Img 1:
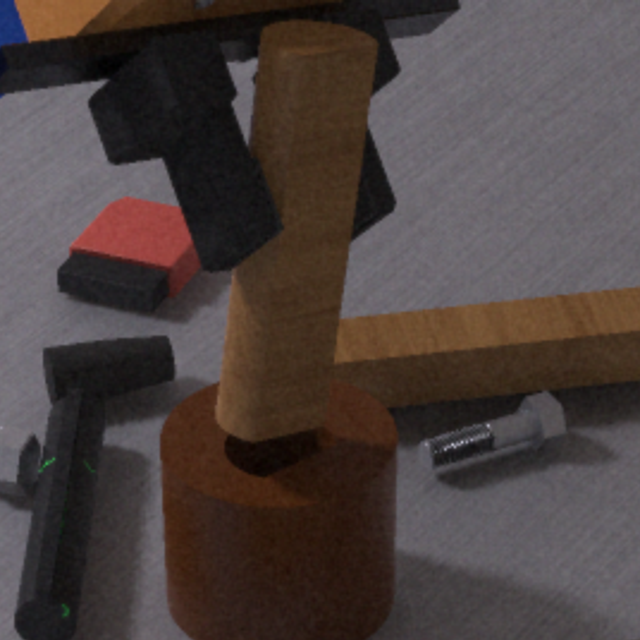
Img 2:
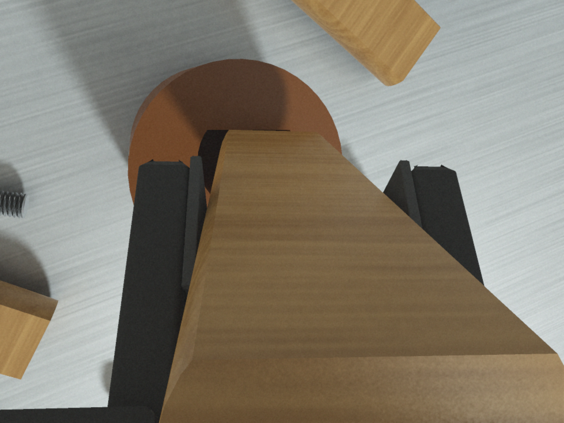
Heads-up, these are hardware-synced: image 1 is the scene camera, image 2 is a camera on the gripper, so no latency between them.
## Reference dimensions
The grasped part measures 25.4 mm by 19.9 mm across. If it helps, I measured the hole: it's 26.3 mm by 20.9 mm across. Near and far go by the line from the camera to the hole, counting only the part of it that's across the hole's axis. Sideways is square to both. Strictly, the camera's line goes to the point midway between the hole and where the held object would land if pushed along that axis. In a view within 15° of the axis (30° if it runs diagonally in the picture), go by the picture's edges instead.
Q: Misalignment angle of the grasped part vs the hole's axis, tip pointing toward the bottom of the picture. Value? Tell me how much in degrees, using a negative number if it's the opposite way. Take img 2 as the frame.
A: -9

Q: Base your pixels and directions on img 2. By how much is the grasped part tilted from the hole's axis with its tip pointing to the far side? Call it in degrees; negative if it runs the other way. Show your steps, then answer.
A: Tip at (272, 161)
50 mm back along its center line: (295, 232)
If it were straight, that would be at (366, 213)
The difference has a component of 46.5 px to the near side
At about 6.31 px/mm, that's 46.5 / 6.31 = 7.4 mm
Its rear end leans asin(7.4 / 50) = 9° that way, so its tip points to the far side
Answer: +9

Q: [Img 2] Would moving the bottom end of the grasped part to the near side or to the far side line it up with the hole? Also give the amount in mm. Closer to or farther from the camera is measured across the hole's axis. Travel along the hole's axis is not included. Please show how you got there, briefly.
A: Img 2: tip at (272, 161), hole at (249, 160)
Img 1: tip at (270, 421), hole at (280, 446)
Let g be the gap along the axis, d the offset away from img 2's camera, and s the offset downward in img 2
s ≈ -2.8 mm
In img 2 it looks 4.7 mm out along the axis: 0.26 g + 0.96 d + 0.04 s = 4.7
In img 1 it looks 5.7 mm out along the axis: 0.82 g - 0.06 d + 0.57 s = 5.7
Solving: g = 9.1 mm, d = 2.6 mm
Answer: near side, 2.6 mm

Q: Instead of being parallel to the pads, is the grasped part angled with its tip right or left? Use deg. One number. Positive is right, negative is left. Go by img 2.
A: 0

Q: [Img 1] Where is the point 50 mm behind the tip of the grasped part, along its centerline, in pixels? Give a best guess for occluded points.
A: (296, 216)

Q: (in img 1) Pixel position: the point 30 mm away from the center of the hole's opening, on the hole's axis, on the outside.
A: (278, 336)

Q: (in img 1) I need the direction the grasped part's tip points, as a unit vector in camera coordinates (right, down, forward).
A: [-0.09, 0.86, 0.51]

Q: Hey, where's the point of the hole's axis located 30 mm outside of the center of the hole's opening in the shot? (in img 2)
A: (283, 182)

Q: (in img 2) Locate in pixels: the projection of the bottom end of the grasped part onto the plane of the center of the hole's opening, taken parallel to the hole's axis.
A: (263, 155)

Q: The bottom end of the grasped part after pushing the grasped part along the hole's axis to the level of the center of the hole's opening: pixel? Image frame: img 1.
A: (270, 453)
